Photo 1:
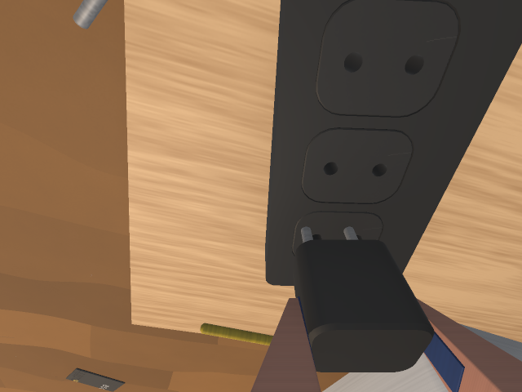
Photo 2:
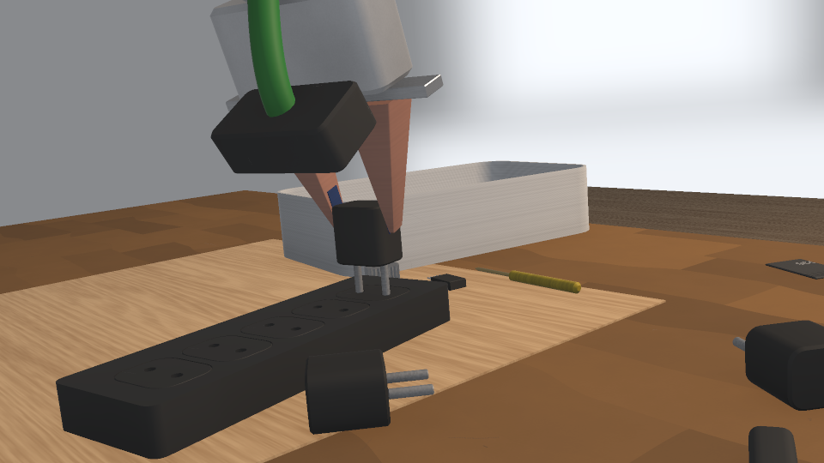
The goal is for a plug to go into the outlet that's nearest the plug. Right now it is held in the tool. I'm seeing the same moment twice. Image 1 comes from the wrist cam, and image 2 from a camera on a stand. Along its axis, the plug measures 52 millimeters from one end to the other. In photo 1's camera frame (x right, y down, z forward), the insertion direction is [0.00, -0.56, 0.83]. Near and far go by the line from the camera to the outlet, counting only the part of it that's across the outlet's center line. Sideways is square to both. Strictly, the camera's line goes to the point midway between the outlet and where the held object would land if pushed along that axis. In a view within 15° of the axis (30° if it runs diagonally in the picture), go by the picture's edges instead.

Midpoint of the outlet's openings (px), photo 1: (336, 239)
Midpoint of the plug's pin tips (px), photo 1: (326, 229)
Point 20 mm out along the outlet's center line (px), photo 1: (348, 274)
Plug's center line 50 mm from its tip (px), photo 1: (364, 346)
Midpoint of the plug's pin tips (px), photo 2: (372, 293)
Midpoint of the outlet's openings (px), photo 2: (372, 292)
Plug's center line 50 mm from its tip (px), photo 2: (365, 206)
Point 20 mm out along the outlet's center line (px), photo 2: (369, 258)
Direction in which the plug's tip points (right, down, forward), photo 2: [0.08, 0.98, 0.17]
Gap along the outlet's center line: 1 mm
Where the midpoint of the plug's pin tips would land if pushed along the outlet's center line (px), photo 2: (373, 296)
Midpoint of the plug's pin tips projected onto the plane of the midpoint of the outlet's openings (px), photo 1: (326, 227)
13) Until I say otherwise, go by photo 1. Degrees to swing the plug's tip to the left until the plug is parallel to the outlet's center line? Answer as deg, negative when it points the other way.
0
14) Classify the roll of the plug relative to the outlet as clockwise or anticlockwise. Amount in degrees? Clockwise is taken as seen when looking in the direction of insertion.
Anticlockwise, 2 degrees
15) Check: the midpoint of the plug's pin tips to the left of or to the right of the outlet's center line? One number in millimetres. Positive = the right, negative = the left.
-3
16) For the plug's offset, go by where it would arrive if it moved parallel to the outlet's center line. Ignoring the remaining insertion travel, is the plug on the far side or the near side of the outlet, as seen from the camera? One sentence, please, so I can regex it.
It is on the near side.
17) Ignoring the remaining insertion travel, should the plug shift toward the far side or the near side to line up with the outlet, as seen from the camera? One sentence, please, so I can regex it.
It should shift toward the far side.
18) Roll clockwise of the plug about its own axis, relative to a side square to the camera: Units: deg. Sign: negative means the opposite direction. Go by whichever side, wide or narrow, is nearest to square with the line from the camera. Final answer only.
21
